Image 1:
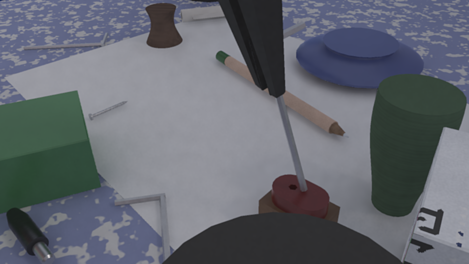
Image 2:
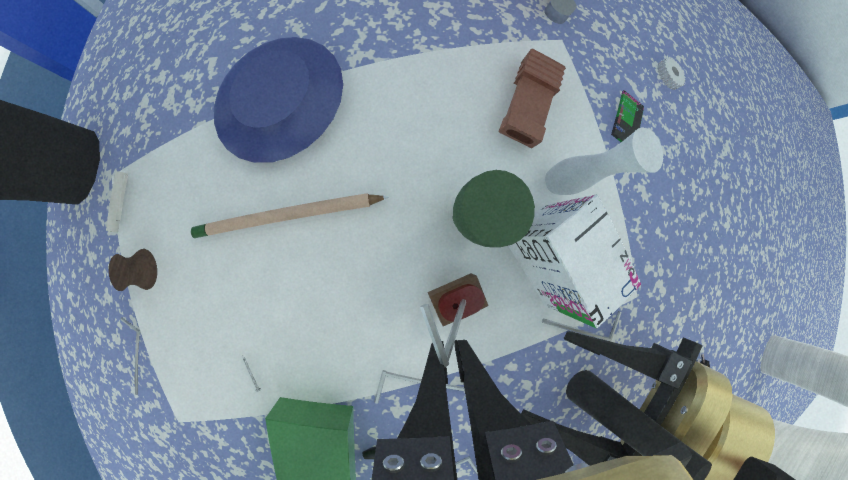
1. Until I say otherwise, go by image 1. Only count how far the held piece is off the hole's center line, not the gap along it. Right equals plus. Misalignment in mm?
4.8 mm

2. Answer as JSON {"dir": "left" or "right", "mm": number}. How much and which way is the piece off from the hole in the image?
{"dir": "right", "mm": 4.8}

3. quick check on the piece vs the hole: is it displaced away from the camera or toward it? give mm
toward the camera, 1.8 mm

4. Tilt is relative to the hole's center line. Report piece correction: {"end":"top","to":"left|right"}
{"end":"top","to":"right"}

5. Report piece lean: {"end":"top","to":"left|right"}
{"end":"top","to":"left"}

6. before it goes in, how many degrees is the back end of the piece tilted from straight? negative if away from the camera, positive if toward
-10°

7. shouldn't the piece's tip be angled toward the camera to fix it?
no
